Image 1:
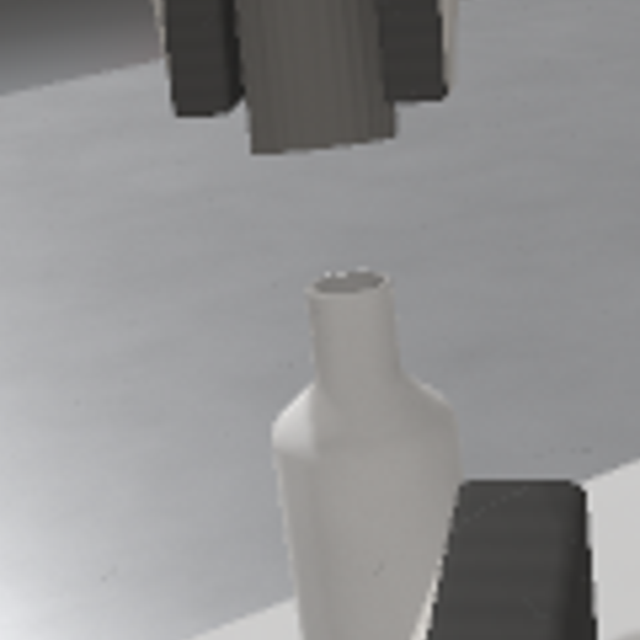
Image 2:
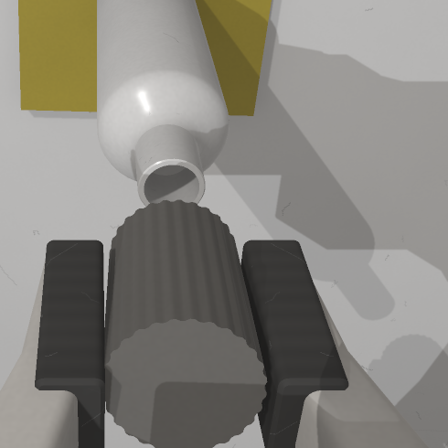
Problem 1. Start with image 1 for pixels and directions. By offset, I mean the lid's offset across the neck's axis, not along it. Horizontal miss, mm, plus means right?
-1.2 mm

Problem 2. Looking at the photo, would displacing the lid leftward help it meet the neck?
No

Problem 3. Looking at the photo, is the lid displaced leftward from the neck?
Yes

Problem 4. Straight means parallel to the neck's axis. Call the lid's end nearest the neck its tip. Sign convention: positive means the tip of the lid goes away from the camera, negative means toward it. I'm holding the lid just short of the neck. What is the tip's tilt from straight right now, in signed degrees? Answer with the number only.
-9.1
